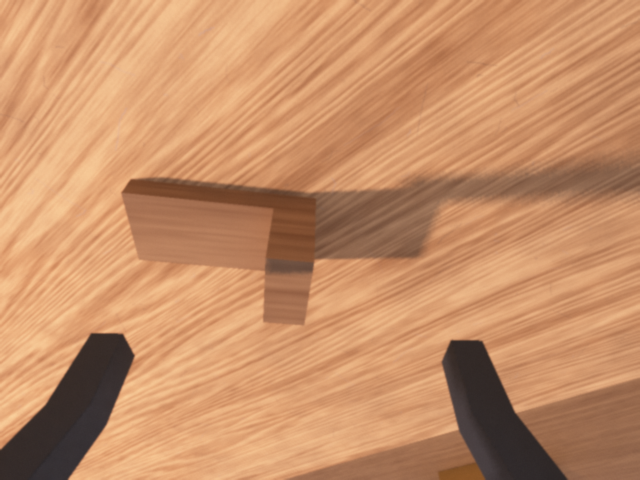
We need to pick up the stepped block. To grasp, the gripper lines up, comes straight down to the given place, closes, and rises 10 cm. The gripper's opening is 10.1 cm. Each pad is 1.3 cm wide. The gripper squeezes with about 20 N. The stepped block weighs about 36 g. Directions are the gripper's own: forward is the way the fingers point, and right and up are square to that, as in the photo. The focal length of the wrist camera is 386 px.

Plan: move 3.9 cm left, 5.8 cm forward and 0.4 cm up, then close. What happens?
It's held firmly, and lifts cleanly.
